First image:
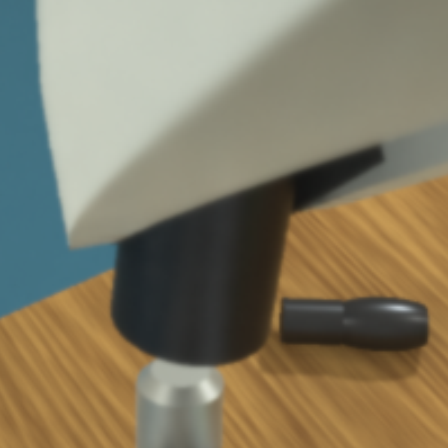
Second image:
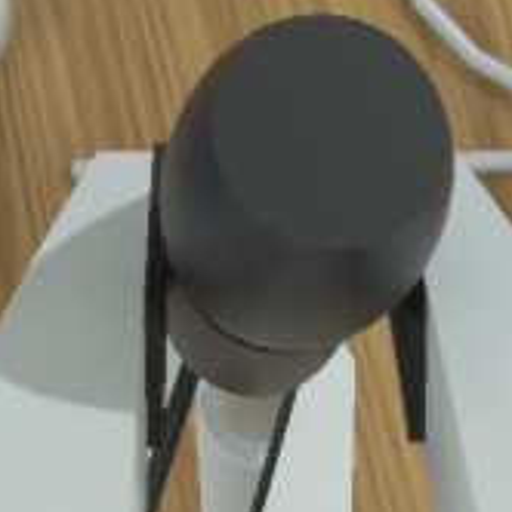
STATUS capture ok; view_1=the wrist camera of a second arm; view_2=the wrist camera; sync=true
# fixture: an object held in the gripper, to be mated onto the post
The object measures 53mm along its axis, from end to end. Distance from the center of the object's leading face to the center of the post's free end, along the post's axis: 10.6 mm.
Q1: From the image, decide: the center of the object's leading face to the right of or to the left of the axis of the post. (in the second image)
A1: Left
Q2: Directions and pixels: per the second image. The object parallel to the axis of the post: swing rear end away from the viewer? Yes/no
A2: Yes
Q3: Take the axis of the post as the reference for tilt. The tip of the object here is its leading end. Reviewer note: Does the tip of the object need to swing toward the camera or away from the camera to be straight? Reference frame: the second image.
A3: The tip needs to swing 5° toward the camera.
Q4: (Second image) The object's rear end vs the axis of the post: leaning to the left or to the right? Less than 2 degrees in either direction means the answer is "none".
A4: Right
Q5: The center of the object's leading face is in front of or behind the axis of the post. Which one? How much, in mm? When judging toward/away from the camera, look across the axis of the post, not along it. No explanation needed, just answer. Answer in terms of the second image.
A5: 6.3 mm in front
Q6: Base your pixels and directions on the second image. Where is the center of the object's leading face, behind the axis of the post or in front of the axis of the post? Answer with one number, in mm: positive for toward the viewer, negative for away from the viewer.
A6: +6.3
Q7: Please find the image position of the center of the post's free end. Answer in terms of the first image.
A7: [180, 369]
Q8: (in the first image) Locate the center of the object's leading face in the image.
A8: [190, 318]
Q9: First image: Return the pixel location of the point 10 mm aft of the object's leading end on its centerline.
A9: [201, 236]
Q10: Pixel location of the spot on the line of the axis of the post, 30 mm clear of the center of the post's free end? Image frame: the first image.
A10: [183, 123]
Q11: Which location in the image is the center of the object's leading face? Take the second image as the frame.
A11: [254, 294]
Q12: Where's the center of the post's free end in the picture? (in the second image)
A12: [265, 259]
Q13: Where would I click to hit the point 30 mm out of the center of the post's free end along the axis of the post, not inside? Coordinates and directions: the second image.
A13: [272, 146]
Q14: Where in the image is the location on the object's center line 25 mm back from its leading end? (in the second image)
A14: [283, 229]
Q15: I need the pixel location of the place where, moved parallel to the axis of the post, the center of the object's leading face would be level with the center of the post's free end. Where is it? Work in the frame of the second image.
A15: [253, 328]
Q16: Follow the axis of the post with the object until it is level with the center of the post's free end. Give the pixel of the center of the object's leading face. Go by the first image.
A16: [188, 403]
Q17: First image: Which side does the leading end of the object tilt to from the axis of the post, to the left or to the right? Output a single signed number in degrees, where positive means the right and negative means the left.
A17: -6
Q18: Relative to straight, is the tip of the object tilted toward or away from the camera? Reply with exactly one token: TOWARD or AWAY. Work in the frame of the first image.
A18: AWAY
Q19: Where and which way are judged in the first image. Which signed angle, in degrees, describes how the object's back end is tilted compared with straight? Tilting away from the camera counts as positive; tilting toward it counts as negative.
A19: -3°
